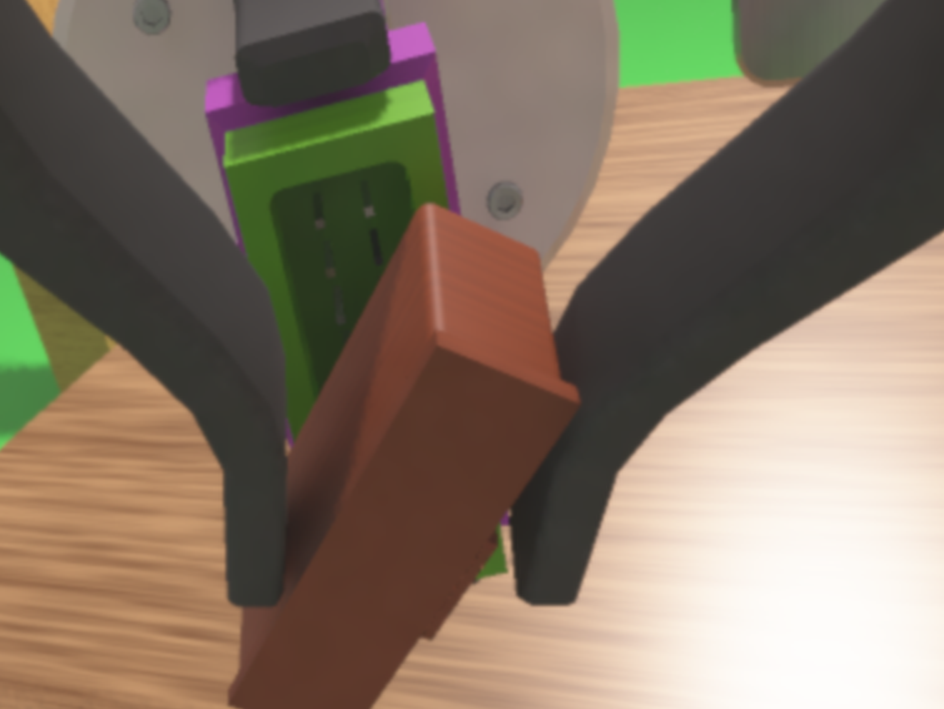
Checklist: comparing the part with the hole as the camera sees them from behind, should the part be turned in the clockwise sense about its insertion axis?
No
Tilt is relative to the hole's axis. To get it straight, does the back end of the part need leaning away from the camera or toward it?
Toward the camera
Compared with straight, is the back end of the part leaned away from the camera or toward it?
Away from the camera
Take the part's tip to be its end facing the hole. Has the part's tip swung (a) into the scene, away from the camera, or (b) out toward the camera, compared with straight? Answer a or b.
b
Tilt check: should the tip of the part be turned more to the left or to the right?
left
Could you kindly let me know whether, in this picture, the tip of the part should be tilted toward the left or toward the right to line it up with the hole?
The tip should be tilted toward the left.
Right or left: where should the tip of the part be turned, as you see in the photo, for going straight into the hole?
left
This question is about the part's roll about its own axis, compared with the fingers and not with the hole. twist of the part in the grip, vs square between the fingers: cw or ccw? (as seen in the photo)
cw
